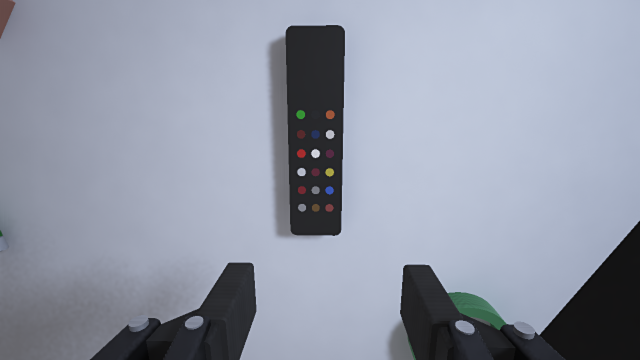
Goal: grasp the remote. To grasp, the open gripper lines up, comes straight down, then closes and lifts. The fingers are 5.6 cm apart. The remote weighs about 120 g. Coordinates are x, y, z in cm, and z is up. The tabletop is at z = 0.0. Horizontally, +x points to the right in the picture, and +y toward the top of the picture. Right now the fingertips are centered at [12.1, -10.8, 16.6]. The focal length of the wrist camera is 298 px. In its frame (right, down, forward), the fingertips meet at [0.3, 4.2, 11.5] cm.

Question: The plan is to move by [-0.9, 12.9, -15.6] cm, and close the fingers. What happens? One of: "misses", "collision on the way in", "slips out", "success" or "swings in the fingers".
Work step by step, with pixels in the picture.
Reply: Open fingertips: [282, 26] and [354, 25]
Their height above the table: 1.0 cm
Way in: clear.
The fingers overlap it by 0.8 cm from their tips.
Width at the pads: 4.4 cm
Once gripped, the pads press on it head-on.
Weight: about 120 g
Center of mass: [316, 138], 8.4 cm horizontally from the middle of where it's gripped
The pads can hold that.
Answer: success
